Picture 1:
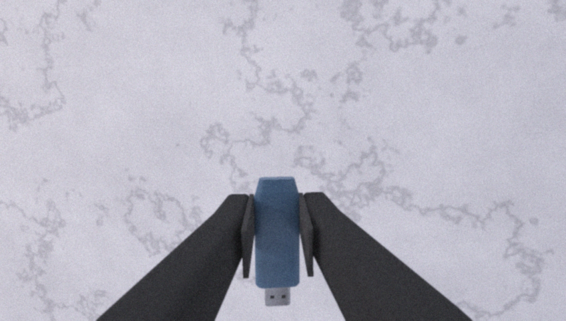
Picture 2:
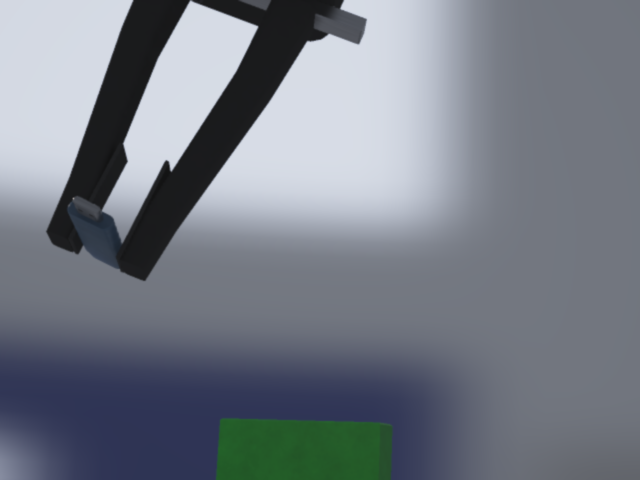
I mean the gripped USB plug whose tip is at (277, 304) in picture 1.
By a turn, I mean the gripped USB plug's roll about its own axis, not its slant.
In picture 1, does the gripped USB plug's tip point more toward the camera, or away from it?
away
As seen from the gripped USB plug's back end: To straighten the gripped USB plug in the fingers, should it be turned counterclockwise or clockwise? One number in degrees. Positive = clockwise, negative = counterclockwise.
5
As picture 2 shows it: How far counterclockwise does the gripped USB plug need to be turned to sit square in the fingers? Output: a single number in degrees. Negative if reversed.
5
